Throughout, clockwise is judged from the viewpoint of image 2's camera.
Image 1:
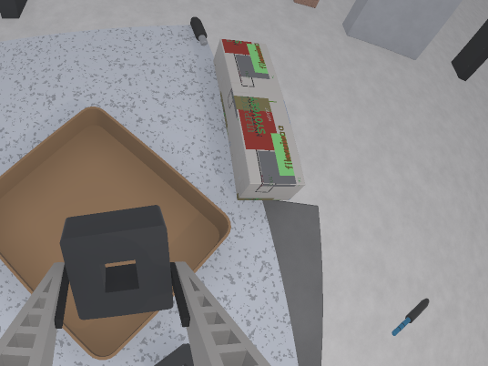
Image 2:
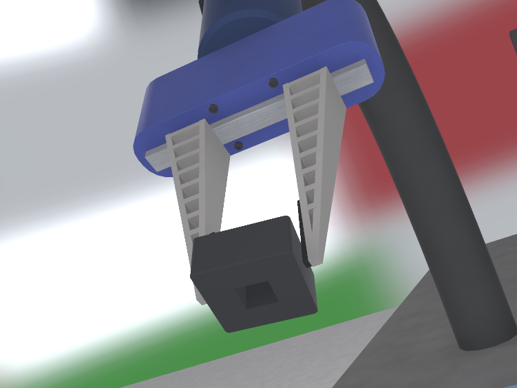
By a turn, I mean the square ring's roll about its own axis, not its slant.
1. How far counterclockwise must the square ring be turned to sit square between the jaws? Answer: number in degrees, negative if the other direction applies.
9
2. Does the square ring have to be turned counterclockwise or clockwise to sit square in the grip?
counterclockwise
